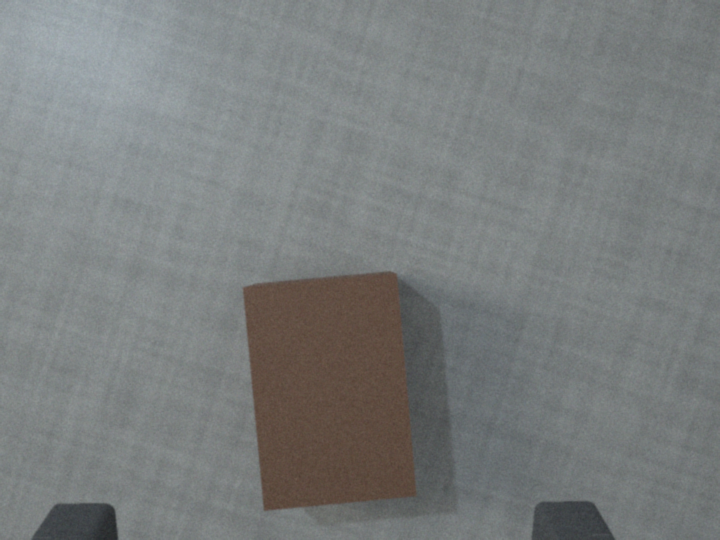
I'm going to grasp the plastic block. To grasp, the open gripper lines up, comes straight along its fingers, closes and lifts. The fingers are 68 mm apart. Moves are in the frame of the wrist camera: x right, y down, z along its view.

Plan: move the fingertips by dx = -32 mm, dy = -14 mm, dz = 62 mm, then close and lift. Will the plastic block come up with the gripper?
No
